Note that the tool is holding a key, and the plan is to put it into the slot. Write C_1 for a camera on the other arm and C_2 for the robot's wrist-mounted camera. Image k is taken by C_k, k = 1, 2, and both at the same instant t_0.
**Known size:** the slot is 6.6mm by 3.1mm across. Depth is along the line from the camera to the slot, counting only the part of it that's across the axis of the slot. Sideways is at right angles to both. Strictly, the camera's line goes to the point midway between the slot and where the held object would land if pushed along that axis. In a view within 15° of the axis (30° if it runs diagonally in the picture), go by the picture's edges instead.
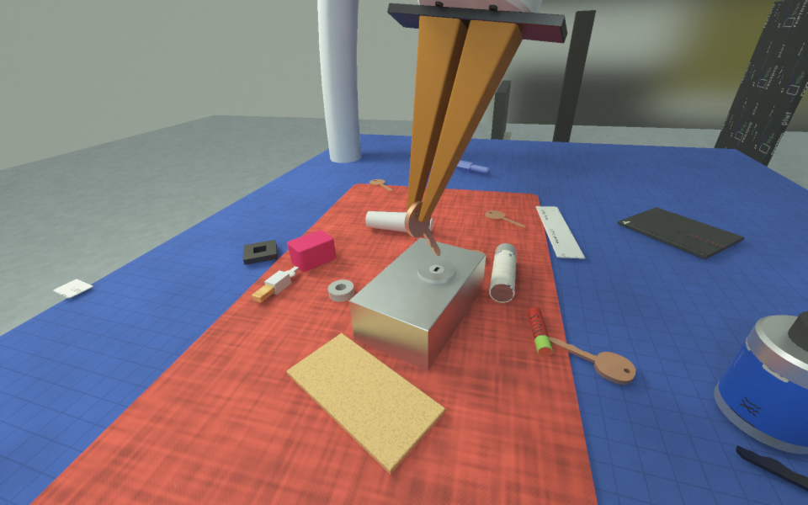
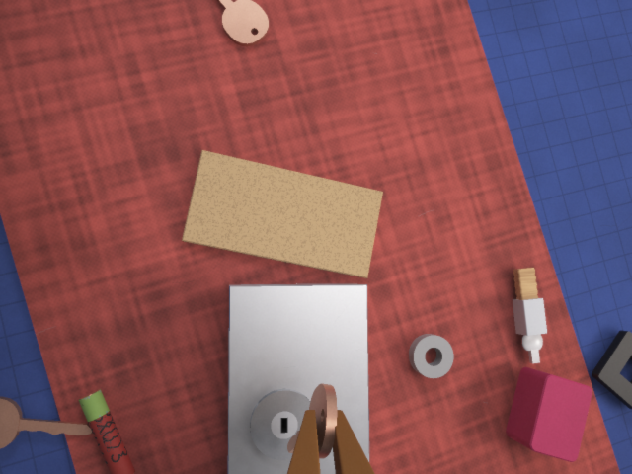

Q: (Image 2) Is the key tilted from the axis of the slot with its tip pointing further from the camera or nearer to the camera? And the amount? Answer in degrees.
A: 25° further
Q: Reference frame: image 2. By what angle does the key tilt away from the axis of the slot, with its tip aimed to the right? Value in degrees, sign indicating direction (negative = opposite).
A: -17
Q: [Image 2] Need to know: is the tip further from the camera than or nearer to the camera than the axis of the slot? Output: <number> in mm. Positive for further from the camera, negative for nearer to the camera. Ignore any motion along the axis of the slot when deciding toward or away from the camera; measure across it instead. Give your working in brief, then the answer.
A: Image 2: tip at x=290, y=446, slot at x=284, y=425
Image 1: tip at x=438, y=255, slot at x=436, y=269
Let g be the gap along the axis, d the offset away from image 2's camera, and s the offset to the right in image 2
s ≈ -0.7 mm
In image 2 it looks 9.1 mm out along the axis: 0.3 g + 0.96 d = 9.1
In image 1 it looks 11.3 mm out along the axis: 0.83 g + 0.55 d + 0.06 s = 11.3
Solving: g = 9.3 mm, d = 6.6 mm
Answer: 6.6
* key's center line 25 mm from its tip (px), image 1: x=427, y=236
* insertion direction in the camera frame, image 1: [0.03, 0.86, 0.52]
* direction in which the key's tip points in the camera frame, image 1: [0.39, 0.56, 0.73]
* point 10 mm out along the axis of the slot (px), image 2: x=286, y=432
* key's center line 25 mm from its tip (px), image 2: x=306, y=433
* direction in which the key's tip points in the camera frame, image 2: [-0.28, 0.54, 0.79]
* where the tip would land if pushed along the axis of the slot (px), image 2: x=288, y=440
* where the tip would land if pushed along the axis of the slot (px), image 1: x=438, y=264
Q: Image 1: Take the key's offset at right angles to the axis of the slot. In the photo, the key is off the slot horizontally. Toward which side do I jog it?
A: The left side
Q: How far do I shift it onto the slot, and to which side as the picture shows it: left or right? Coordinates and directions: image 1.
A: 1.4 mm to the left
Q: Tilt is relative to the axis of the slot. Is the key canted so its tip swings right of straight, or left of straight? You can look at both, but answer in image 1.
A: Right
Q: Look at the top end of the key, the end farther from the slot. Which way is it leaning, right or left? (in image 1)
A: Left
